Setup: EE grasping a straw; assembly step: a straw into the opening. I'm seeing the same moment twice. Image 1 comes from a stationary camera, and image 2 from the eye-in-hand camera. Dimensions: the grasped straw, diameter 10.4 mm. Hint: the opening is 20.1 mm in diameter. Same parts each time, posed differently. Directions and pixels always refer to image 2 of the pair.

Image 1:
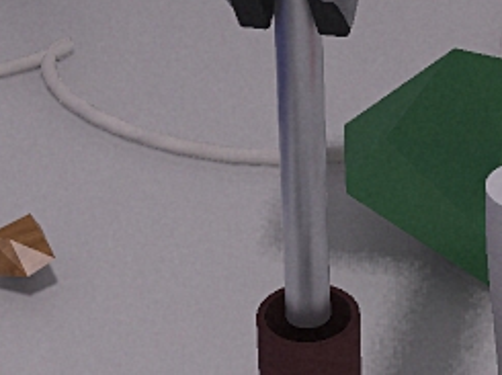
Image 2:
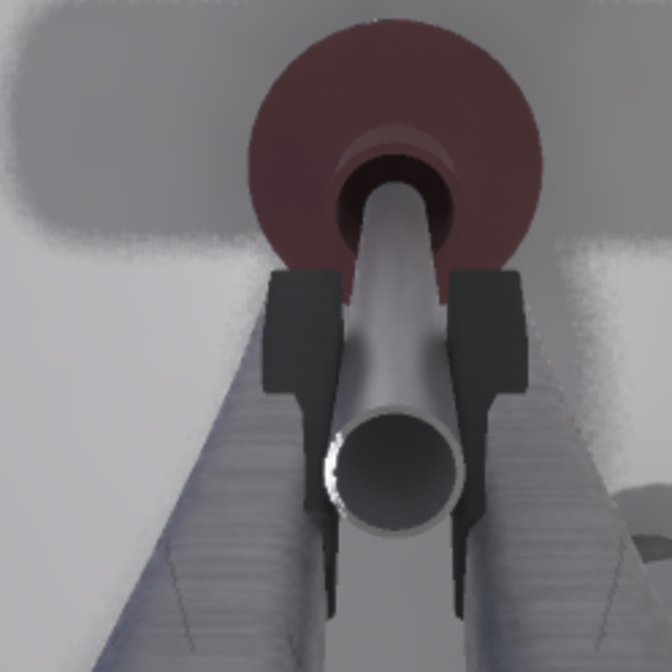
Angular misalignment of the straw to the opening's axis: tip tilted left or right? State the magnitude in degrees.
0°
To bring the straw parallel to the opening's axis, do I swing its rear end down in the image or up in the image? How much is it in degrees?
0°
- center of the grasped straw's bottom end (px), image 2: (395, 212)
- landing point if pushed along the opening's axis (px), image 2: (395, 212)

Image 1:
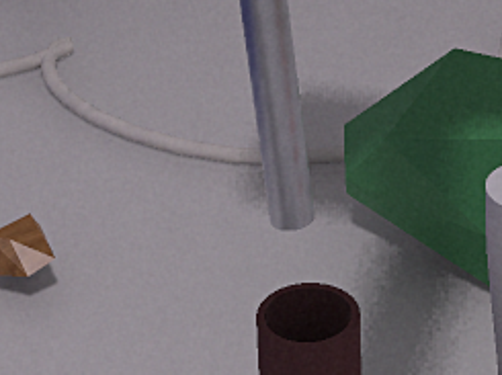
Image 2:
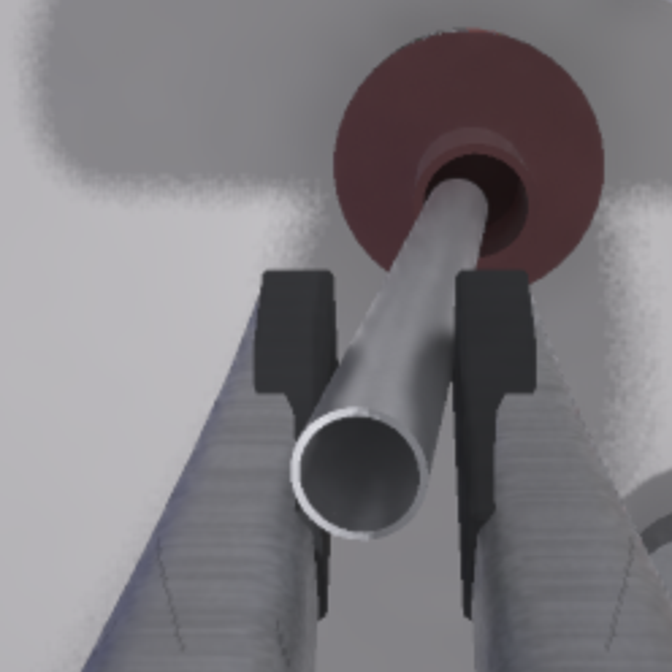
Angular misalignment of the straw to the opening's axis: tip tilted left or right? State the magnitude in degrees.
right, 5°
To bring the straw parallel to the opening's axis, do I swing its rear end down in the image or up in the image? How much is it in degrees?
0°
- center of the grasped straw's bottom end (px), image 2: (457, 208)
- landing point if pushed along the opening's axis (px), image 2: (455, 187)

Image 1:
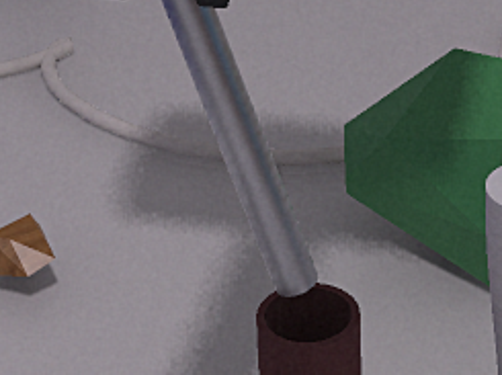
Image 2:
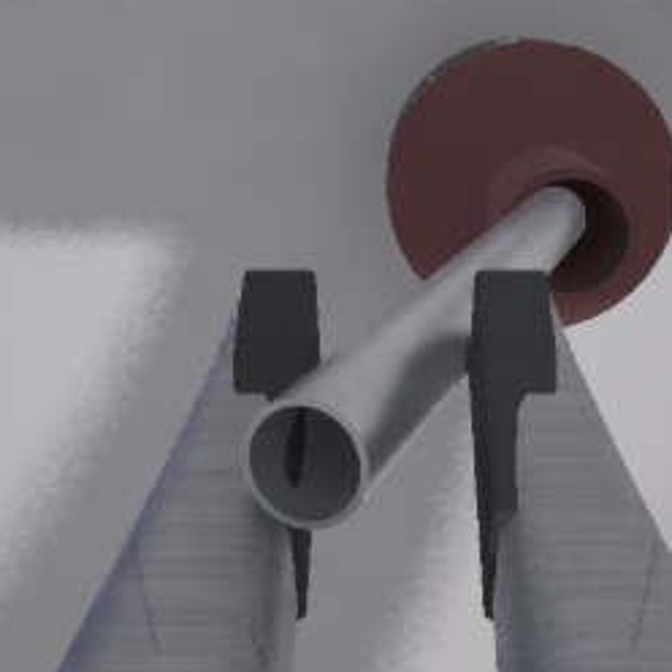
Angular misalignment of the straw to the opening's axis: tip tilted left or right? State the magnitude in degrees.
right, 17°
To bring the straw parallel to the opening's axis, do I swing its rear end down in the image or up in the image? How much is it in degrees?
0°
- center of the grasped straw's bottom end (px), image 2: (554, 217)
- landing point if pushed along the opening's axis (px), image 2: (550, 212)
